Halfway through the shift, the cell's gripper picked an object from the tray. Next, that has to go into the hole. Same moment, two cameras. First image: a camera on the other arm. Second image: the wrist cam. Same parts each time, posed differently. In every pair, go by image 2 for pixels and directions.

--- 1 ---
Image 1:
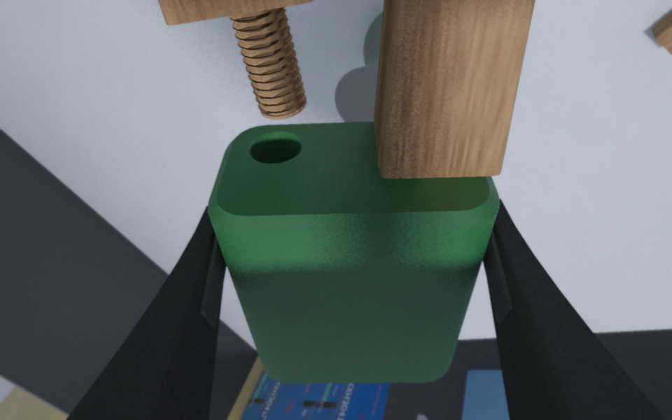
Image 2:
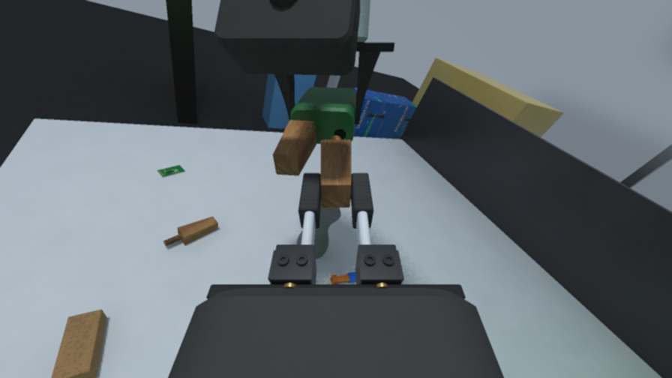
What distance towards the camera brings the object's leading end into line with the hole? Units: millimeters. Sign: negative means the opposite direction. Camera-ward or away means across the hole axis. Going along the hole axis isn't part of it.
2.3

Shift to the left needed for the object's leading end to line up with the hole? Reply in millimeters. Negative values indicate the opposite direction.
-2.2

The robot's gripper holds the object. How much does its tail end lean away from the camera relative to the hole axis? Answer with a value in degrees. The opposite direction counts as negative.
-2.1
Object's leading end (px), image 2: [336, 140]
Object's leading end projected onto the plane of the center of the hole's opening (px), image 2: [337, 136]
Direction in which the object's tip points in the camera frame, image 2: [0.00, -0.60, 0.80]
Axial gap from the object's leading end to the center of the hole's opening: 8.4 mm

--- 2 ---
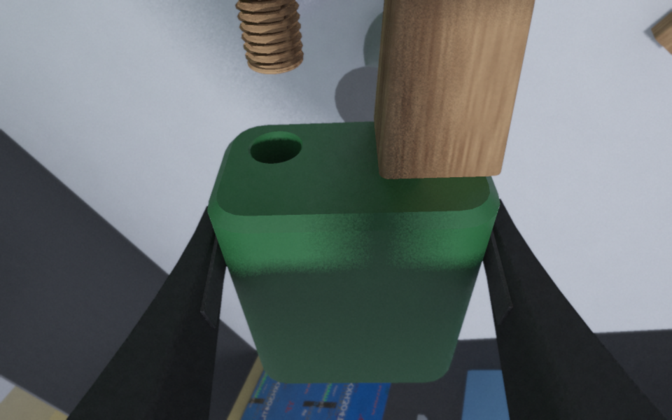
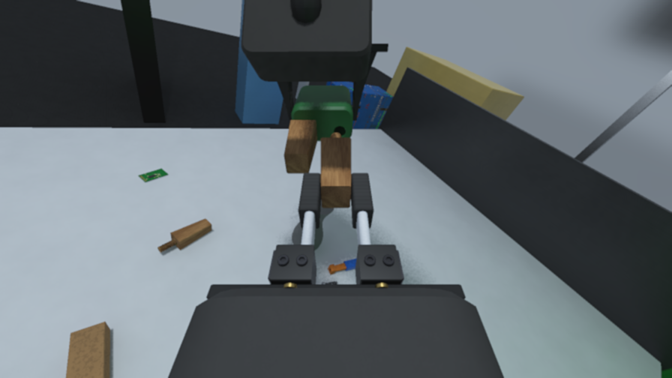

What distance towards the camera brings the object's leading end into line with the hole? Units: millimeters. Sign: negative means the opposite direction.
-4.7

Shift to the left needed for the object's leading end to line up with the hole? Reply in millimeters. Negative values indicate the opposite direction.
-3.5

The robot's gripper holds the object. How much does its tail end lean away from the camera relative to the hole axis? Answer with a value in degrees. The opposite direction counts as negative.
0.0
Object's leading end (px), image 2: [335, 137]
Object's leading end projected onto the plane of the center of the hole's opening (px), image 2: [335, 127]
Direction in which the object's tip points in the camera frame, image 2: [0.00, -0.63, 0.77]
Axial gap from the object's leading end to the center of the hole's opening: 20.9 mm

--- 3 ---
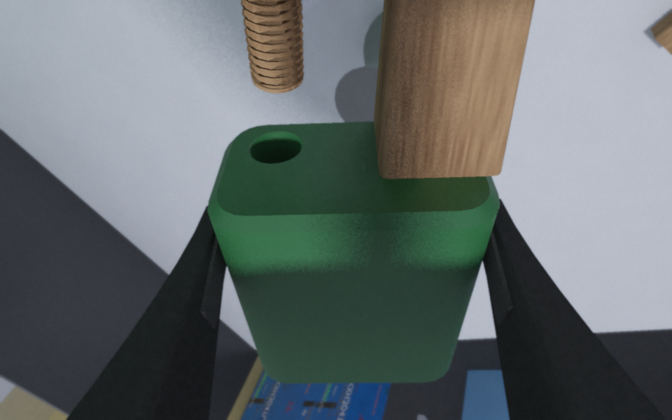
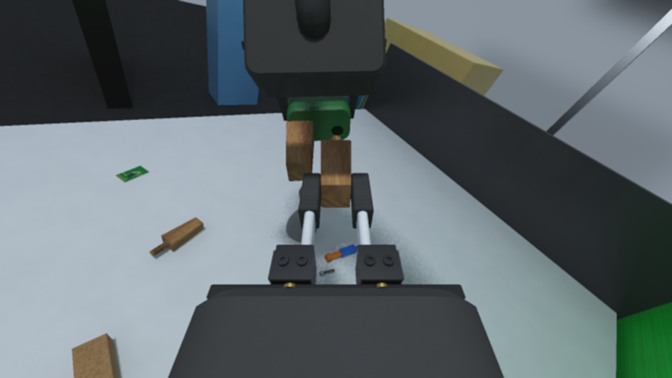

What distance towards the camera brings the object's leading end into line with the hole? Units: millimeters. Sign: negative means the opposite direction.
-0.6

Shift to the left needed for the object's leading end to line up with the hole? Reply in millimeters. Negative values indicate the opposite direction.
-2.6

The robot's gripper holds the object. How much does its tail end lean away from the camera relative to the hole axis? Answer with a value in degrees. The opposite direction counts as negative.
-8.6
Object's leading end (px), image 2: [336, 140]
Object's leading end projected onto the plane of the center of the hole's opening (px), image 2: [334, 131]
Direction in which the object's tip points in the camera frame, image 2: [0.00, -0.60, 0.80]
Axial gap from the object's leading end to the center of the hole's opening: 15.7 mm

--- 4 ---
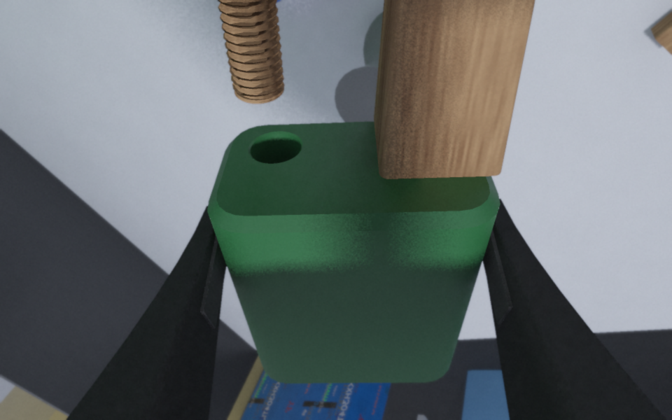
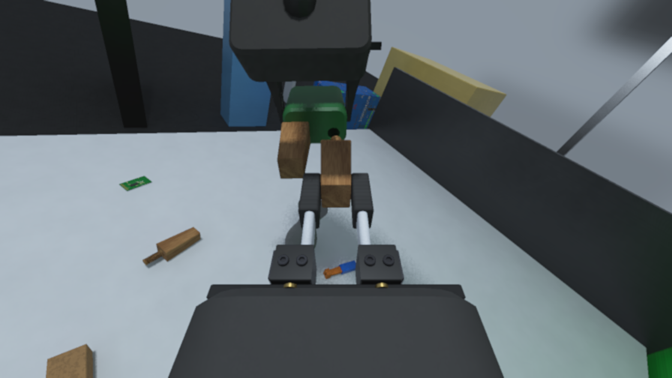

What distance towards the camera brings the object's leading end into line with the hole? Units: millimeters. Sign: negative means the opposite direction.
0.8

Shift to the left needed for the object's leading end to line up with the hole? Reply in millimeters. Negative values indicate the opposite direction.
1.3

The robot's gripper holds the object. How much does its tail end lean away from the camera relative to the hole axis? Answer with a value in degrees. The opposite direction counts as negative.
-2.8
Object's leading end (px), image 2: [336, 140]
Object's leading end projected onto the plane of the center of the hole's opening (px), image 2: [335, 134]
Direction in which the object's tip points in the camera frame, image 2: [0.00, -0.60, 0.80]
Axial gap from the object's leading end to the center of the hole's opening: 12.7 mm

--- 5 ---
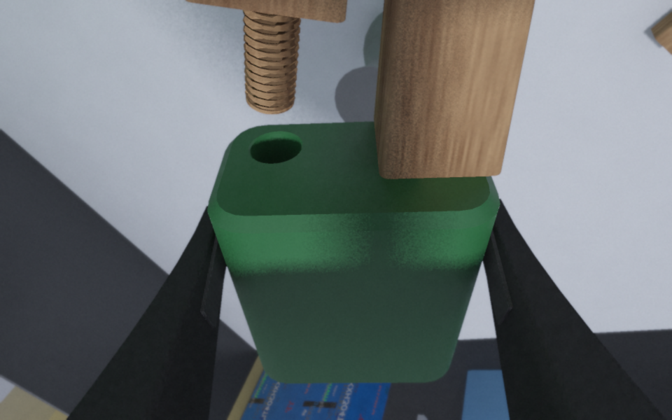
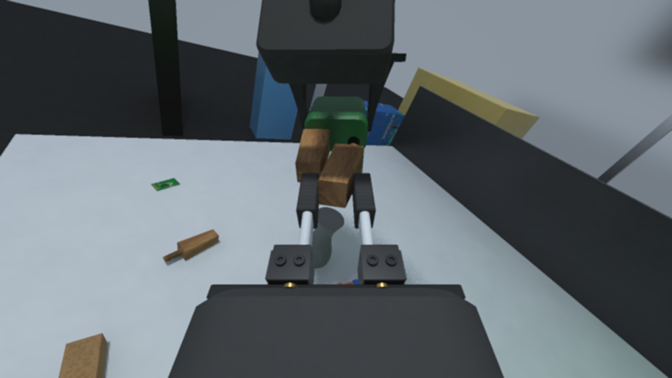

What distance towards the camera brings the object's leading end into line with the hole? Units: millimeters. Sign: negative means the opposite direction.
1.5

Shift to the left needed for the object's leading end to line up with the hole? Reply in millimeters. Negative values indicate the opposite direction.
-0.3

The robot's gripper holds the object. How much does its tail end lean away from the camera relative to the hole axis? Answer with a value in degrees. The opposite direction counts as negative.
-5.3
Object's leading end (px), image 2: [353, 148]
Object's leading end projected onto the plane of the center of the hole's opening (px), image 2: [353, 143]
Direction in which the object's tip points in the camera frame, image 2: [0.23, -0.50, 0.84]
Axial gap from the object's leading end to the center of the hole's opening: 10.1 mm

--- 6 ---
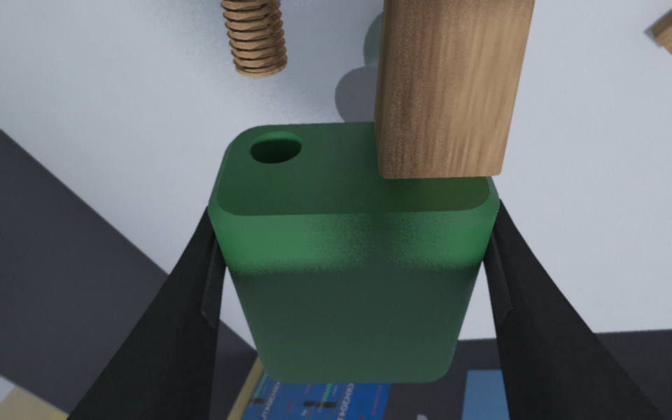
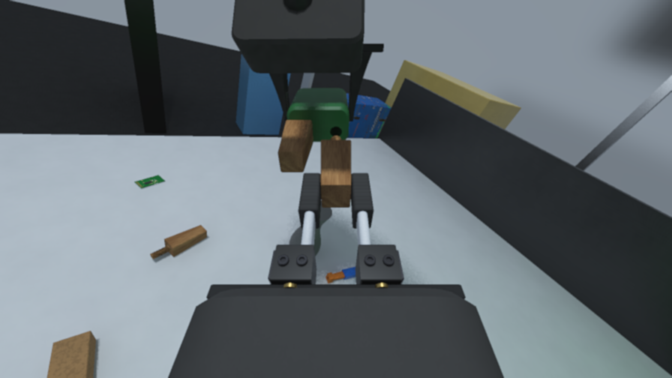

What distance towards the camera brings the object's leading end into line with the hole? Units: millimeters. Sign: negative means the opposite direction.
0.0

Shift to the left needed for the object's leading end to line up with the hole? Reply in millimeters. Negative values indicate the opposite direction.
0.0

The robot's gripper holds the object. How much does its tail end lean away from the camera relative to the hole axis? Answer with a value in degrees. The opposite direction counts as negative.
0.0
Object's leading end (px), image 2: [335, 140]
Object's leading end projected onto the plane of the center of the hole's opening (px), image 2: [335, 132]
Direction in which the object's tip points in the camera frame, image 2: [0.00, -0.60, 0.80]
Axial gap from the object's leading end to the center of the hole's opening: 18.1 mm
